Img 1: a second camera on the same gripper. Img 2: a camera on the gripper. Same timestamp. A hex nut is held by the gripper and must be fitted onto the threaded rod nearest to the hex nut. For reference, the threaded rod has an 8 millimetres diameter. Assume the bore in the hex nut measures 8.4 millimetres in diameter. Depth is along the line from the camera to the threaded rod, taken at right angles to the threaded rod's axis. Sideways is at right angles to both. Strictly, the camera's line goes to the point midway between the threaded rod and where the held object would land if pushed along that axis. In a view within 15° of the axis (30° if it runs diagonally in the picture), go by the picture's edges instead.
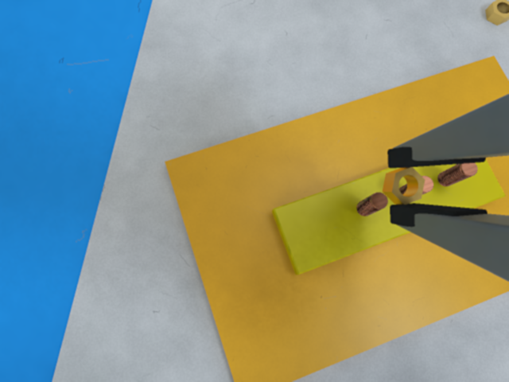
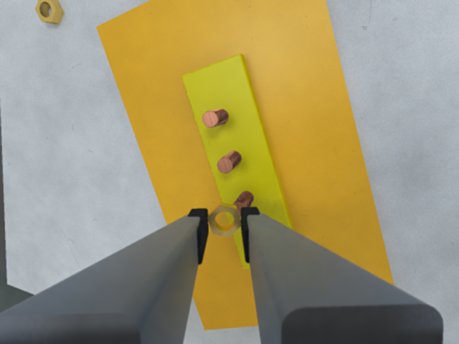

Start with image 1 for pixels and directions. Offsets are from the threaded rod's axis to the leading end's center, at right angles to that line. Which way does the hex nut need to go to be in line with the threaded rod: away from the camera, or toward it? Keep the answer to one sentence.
It needs to go toward the camera.
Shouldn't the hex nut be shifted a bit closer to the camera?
Yes
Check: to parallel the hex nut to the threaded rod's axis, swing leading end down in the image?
yes
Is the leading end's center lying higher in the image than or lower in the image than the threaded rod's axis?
higher
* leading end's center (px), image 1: [397, 185]
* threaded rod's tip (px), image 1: [379, 200]
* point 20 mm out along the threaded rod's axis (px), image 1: [400, 189]
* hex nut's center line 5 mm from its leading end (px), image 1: [405, 185]
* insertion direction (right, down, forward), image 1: [-0.04, 0.24, 0.97]
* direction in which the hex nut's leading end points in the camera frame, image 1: [-0.19, -0.02, 0.98]
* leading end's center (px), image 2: [224, 217]
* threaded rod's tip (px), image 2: [238, 210]
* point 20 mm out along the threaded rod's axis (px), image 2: [227, 226]
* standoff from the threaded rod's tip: 14.8 mm
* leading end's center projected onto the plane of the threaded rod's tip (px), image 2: [233, 206]
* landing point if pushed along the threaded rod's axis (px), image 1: [382, 194]
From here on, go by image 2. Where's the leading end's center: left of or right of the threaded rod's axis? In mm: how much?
left, 2.8 mm
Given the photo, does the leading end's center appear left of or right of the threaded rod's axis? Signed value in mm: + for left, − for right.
2.8
